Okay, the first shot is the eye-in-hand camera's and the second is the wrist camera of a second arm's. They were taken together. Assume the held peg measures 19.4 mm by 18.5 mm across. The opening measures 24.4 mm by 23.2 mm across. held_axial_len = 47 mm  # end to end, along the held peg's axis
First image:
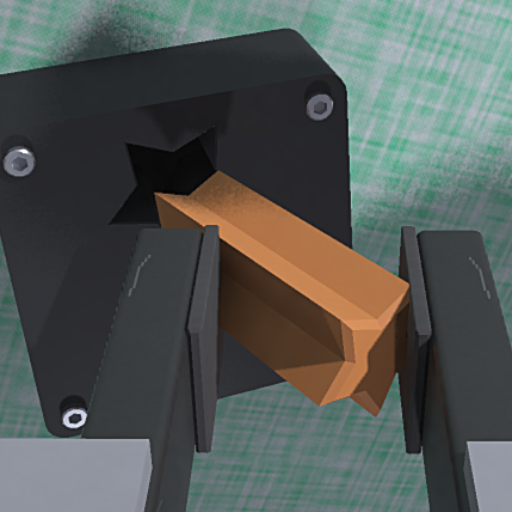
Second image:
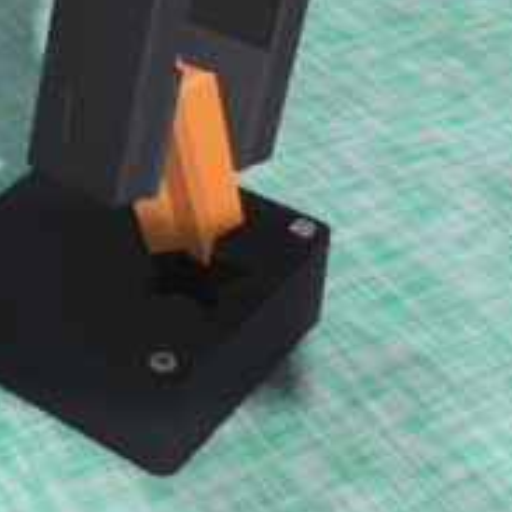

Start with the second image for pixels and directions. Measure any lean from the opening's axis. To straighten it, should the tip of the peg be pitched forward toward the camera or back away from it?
The tip should be pitched forward toward the camera.

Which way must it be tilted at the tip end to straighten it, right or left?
left

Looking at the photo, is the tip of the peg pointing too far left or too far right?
It's pointing too far right.

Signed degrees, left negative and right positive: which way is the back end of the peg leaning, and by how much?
-10°

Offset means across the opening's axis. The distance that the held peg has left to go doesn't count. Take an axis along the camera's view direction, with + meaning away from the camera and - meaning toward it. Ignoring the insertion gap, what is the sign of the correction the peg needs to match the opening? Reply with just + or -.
-

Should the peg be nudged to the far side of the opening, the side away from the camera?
No

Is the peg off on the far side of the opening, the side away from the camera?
Yes

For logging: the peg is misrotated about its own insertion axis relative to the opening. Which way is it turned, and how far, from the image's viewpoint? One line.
clockwise 3 degrees

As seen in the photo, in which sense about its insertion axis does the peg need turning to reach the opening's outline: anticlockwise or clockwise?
anticlockwise

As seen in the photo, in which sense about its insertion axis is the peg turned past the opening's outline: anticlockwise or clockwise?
clockwise
